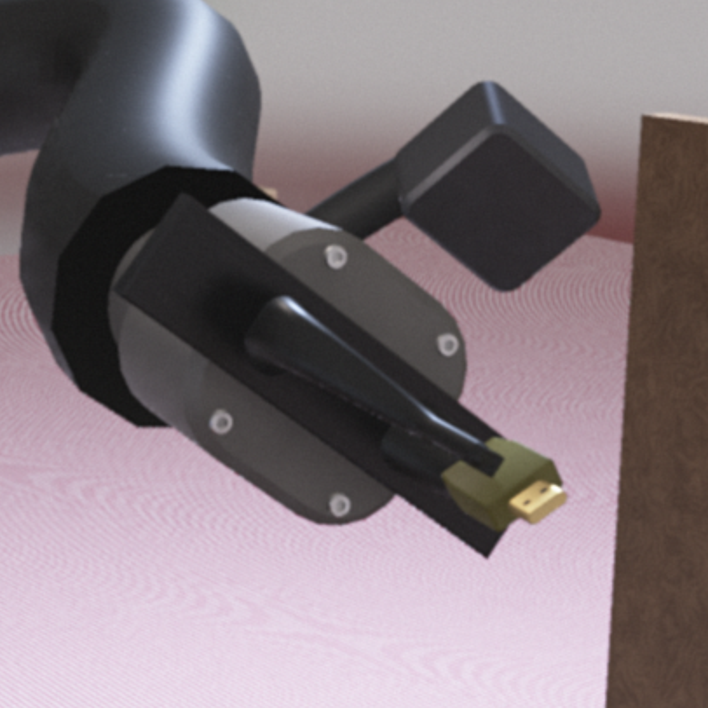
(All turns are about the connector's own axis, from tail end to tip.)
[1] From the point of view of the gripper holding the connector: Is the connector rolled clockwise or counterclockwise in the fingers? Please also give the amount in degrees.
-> 25 degrees counterclockwise
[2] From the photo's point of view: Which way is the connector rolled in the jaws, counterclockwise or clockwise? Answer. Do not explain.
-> Clockwise
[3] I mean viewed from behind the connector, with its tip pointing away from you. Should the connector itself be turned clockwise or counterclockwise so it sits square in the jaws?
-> Clockwise
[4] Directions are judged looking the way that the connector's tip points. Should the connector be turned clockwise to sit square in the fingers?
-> Yes
